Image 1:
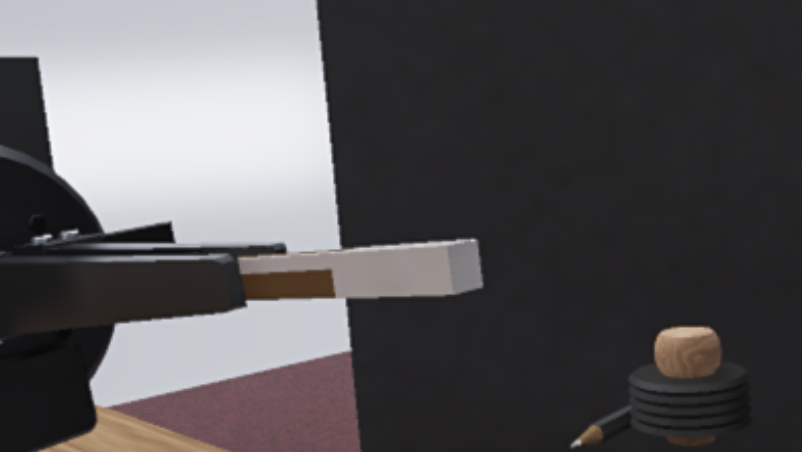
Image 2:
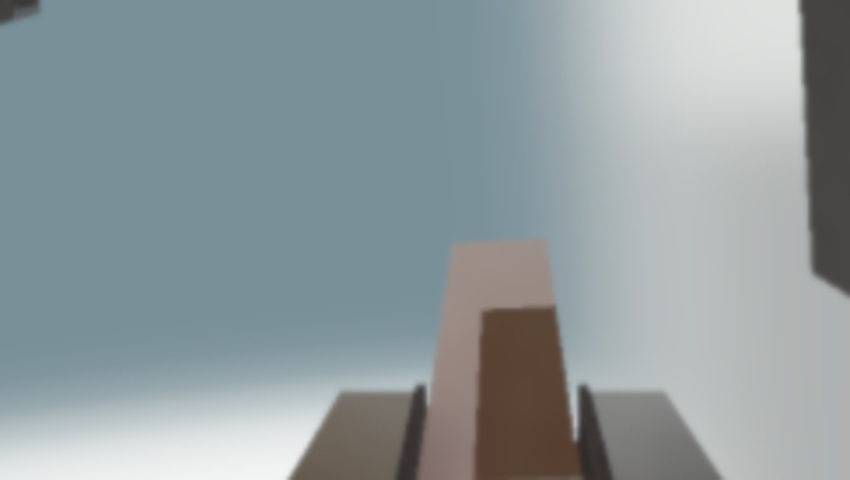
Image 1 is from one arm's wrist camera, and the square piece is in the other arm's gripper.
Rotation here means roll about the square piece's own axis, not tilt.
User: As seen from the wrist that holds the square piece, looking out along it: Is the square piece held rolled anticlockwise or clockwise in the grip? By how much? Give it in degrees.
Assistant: anticlockwise, 3°
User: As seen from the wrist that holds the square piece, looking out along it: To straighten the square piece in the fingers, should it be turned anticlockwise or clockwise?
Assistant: clockwise
